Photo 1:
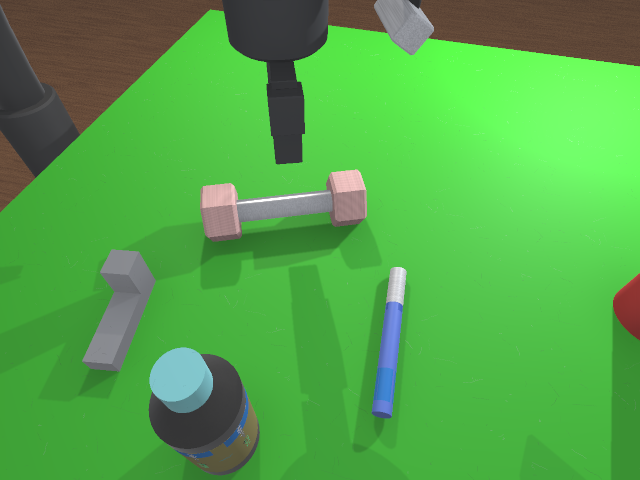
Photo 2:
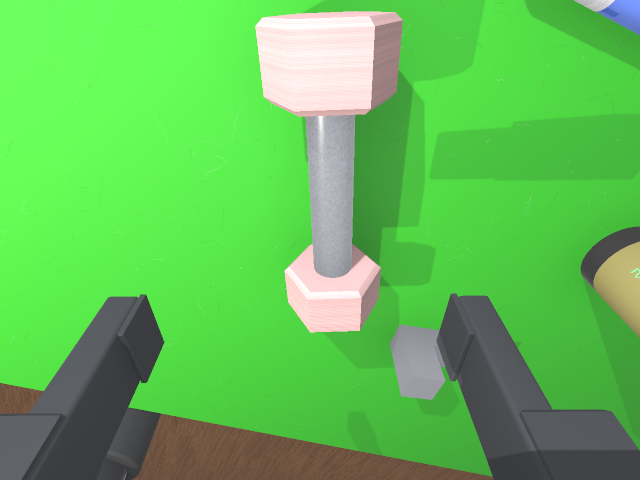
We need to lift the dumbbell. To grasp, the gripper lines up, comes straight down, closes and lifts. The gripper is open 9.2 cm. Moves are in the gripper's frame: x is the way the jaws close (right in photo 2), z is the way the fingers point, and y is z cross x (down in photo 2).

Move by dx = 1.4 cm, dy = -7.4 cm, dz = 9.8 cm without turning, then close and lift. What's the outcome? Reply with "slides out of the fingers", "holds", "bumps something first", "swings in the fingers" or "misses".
swings in the fingers

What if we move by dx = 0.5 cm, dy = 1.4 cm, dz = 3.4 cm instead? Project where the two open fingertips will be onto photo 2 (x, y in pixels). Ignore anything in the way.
[206, 281] and [424, 280]

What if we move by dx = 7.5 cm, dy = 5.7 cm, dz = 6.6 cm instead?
[358, 299] and [518, 298]
